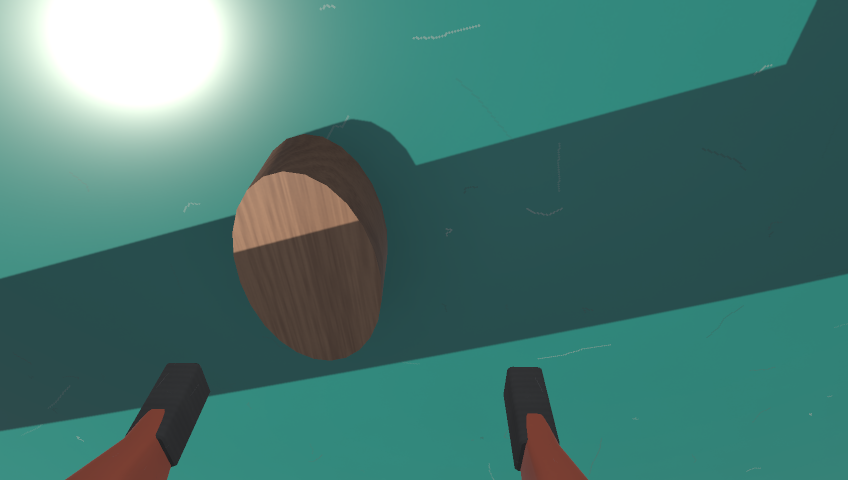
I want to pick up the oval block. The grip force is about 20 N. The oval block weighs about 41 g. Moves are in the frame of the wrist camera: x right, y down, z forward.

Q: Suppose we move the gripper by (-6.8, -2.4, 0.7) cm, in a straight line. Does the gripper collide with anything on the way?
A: No
